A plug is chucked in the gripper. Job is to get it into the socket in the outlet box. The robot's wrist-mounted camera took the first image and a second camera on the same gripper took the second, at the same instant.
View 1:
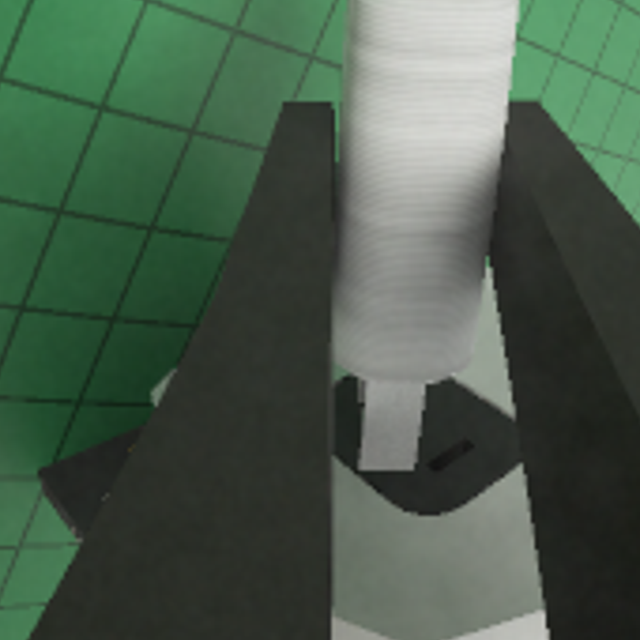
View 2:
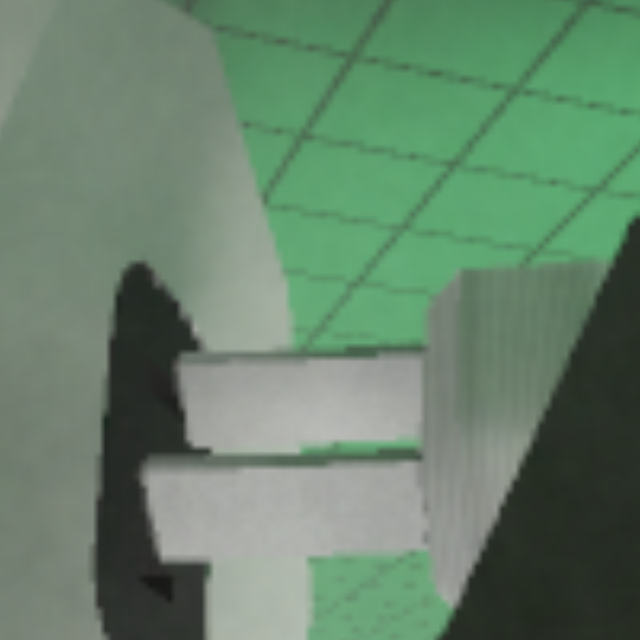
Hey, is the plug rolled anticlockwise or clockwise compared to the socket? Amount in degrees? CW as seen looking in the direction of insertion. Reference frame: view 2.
Clockwise, 39.7°
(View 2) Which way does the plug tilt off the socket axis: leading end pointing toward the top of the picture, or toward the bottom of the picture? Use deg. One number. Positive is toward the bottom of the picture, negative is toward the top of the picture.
0.2
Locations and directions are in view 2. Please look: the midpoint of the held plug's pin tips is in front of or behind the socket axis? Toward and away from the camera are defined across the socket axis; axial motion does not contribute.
In front
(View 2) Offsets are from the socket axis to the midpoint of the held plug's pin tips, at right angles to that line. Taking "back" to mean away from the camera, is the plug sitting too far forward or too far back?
too far forward
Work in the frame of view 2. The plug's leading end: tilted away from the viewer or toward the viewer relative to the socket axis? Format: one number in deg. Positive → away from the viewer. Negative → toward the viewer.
-6.4
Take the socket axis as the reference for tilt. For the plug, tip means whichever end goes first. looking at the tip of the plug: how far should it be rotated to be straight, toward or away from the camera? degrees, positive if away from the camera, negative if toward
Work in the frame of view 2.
+6.4°
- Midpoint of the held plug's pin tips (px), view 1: [383, 434]
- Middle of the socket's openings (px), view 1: [415, 428]
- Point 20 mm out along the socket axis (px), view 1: [422, 310]
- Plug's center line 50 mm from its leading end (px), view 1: [421, 54]
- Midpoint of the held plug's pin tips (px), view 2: [164, 452]
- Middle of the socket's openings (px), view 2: [161, 483]
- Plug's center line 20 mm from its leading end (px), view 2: [486, 439]
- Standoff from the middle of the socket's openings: 2 mm
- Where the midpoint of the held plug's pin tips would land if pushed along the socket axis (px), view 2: [136, 452]
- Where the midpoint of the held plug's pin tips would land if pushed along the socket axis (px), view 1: [383, 444]
